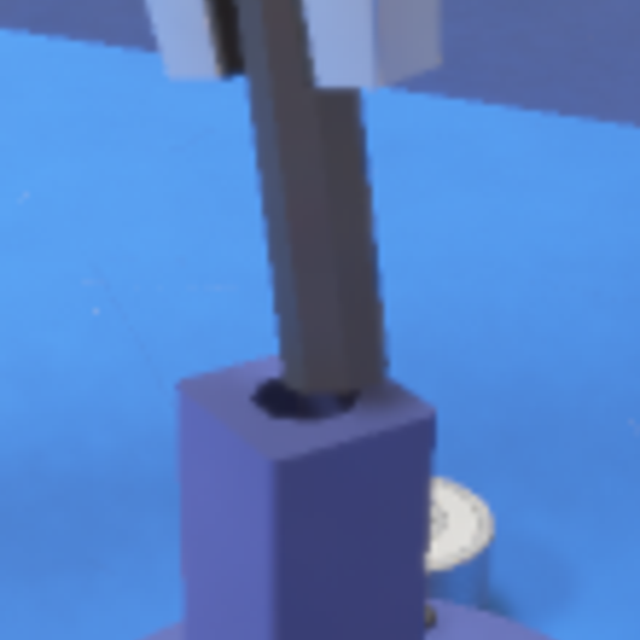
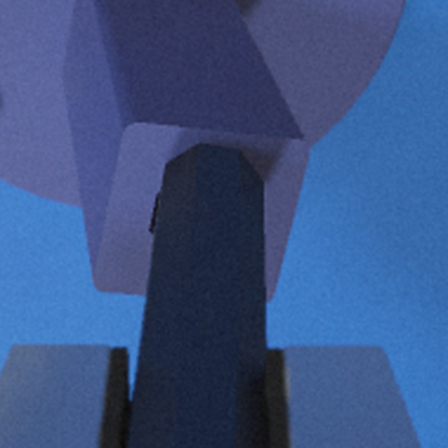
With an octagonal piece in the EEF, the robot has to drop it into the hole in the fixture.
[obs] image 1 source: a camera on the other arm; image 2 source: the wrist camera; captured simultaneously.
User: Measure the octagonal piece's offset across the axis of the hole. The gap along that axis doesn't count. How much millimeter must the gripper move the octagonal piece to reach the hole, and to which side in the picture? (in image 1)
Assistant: 4 mm to the left
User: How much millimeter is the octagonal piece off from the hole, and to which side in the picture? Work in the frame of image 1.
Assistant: 4 mm to the right
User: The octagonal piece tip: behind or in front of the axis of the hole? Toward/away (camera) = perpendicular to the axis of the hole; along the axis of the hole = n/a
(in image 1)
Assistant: Behind
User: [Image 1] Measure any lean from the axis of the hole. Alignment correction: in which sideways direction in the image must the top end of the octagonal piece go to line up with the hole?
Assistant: Right
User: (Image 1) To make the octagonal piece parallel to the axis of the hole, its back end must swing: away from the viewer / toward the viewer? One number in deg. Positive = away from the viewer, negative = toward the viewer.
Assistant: -9
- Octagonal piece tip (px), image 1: x=336, y=377
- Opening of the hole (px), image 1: x=305, y=396
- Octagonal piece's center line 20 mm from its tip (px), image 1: x=318, y=209
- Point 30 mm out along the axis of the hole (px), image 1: x=308, y=148
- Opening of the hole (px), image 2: x=201, y=216
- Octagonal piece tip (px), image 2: x=210, y=190
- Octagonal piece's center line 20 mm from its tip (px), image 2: x=205, y=287
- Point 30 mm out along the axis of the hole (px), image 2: x=253, y=381
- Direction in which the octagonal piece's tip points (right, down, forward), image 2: [0.04, -0.28, 0.96]
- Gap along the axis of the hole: 1 mm
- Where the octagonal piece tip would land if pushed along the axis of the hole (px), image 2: x=208, y=184
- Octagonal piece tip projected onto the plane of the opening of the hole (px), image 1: x=336, y=388
